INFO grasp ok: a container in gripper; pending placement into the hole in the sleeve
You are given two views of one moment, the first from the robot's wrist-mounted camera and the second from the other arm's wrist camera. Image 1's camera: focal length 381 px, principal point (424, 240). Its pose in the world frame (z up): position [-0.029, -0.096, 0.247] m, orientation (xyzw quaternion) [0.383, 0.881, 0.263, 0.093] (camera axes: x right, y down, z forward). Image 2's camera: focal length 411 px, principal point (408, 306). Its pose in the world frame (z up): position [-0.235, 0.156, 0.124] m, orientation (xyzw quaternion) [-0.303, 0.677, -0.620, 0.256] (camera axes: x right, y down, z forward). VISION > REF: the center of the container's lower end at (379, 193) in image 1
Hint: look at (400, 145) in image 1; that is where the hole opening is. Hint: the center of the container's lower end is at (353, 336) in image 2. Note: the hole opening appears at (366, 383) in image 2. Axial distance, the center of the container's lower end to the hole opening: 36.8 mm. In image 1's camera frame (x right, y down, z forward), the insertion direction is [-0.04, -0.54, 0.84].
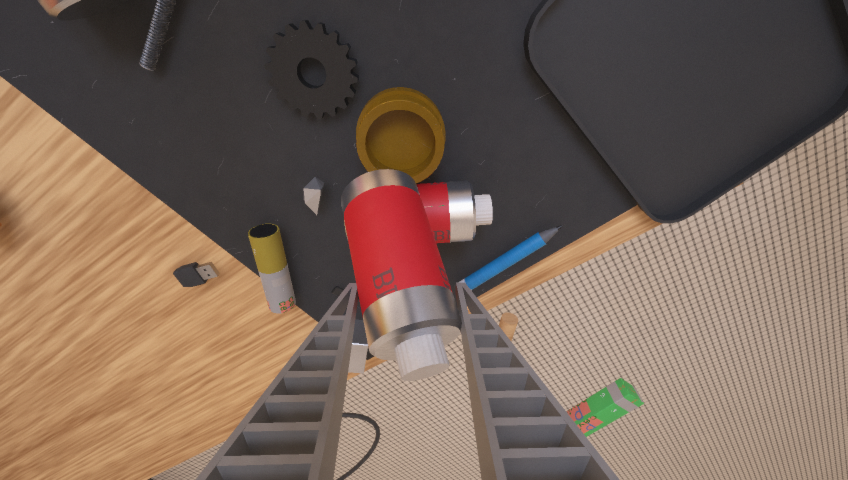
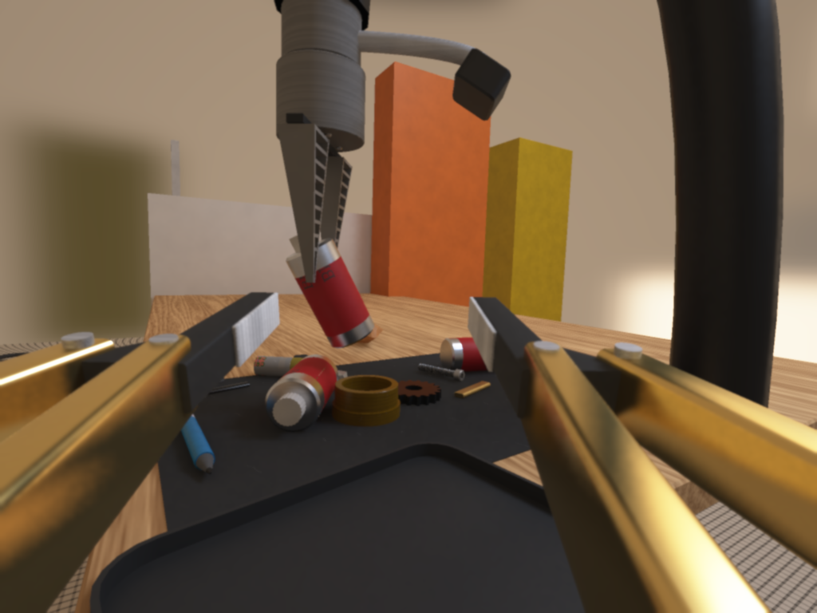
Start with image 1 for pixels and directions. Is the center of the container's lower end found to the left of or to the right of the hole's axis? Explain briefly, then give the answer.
Leading end at (379, 193), hole at (400, 145)
Gap along the axis ≈ 36.8 mm
Pushed straight in, it lands at (382, 167)
Its miss has a component of 15.6 px to the left
Scale that way ≈ 1.67 px/mm
Offset = 15.6 / 1.67 = 9.3 mm
=> Left

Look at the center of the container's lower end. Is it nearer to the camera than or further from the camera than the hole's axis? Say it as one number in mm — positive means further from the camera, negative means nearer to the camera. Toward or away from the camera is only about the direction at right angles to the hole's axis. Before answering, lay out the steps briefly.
Image 1: leading end at (379, 193), hole at (400, 145)
Image 2: leading end at (353, 336), hole at (366, 383)
Let g be the gap along the axis, d the offset away from image 1's camera, and s the offset to the right in image 1
s ≈ -9.3 mm
In image 1 it looks 25.3 mm out along the axis: 0.32 g + 0.95 d + 0.06 s = 25.3
In image 2 it looks 39.0 mm out along the axis: 0.96 g + 0.08 d - 0.27 s = 39.0
Solving: g = 36.8 mm, d = 14.8 mm
=> +14.8

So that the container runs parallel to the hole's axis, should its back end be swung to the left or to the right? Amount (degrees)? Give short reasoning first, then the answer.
Leading end at (379, 193)
50 mm back along its center line: (400, 275)
If it were straight, that would be at (371, 245)
The difference has a component of 31.8 px to the right
At about 2.28 px/mm, that's 31.8 / 2.28 = 13.9 mm
Its back end leans asin(13.9 / 50) = 16° that way, so its leading end points to the left
=> 16 degrees left

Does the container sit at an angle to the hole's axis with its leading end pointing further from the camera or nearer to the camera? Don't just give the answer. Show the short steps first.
Leading end at (379, 193)
50 mm back along its center line: (400, 275)
If it were straight, that would be at (371, 245)
The difference has a component of 35.2 px further from the camera
At about 1.85 px/mm, that's 35.2 / 1.85 = 19.0 mm
Its back end leans asin(19.0 / 50) = 22° that way, so its leading end points nearer to the camera
=> Nearer

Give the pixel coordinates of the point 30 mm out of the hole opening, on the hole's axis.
(399, 164)

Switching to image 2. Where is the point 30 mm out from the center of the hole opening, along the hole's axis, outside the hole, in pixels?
(367, 347)

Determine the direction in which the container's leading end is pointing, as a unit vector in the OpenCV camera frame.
[0.40, 0.87, 0.29]

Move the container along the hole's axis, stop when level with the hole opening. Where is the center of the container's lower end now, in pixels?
(353, 378)

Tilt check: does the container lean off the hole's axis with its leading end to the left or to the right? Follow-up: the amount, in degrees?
27 degrees right

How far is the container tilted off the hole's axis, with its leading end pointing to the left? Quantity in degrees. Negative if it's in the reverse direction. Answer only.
-27

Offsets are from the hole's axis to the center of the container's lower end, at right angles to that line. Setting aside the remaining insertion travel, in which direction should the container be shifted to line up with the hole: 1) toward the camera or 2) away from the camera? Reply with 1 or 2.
1

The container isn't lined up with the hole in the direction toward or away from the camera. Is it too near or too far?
Too far
